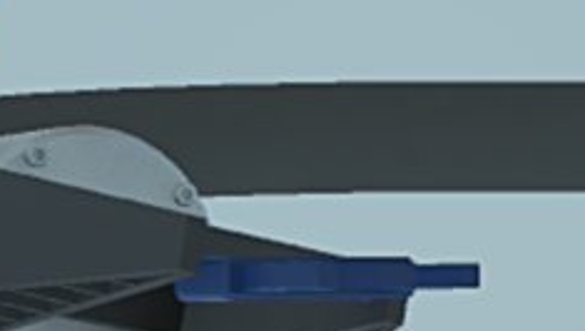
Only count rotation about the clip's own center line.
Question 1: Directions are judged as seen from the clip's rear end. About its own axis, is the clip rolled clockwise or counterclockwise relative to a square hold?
clockwise
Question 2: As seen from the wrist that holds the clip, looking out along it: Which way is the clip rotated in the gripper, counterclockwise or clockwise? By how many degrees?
clockwise, 12°
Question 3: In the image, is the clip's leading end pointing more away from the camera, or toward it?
toward
